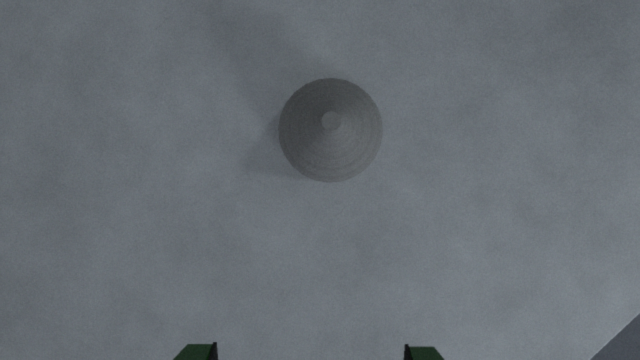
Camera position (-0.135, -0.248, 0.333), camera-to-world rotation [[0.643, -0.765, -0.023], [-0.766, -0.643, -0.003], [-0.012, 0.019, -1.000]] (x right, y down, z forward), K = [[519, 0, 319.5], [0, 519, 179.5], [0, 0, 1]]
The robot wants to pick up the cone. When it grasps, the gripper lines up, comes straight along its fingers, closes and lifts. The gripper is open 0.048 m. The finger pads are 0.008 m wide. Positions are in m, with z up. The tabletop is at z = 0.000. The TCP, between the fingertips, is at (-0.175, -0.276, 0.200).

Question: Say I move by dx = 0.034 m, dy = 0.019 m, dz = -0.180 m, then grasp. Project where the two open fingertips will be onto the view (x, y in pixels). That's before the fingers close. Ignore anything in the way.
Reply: (291, 186) and (371, 187)

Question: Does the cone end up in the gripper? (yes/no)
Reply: no
